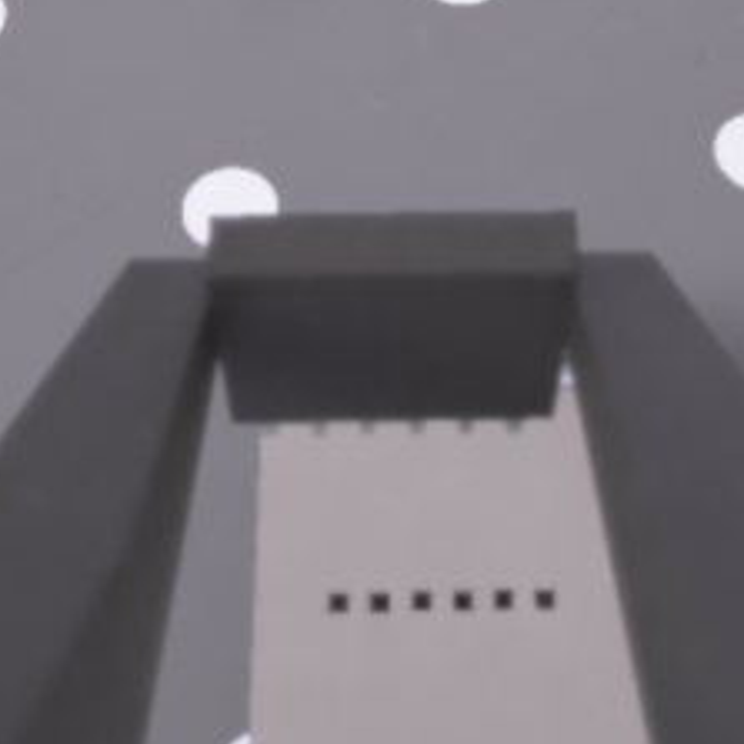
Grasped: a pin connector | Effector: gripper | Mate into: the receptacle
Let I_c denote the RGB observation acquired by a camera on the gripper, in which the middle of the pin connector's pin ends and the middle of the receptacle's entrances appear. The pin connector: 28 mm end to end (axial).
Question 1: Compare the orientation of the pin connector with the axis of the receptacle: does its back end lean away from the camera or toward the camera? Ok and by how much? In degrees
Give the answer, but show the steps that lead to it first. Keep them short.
If it were straight, the pin connector would be seen about 23° from end-on
It's seen about 22° from end-on
Its back end leans 23 - 22 = 1° toward the camera, so its tip points away from the camera
So: toward, 1°

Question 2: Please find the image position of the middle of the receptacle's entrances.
(443, 600)

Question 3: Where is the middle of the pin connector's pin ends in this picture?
(392, 427)

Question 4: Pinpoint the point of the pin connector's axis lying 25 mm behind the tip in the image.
(393, 267)

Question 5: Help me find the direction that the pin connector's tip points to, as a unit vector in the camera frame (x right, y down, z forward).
[-0.03, 0.58, 0.81]

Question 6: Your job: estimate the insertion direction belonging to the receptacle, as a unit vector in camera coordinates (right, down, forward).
[-0.02, 0.60, 0.80]

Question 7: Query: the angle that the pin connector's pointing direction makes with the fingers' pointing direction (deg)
48°

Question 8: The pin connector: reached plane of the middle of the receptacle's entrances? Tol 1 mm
no

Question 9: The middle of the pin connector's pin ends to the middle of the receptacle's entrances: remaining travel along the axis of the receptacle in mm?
29.1 mm

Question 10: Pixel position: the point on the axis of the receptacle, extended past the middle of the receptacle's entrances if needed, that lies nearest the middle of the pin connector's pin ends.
(450, 466)

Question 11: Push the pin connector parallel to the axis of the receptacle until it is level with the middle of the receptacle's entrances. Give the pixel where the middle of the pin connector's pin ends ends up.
(394, 565)
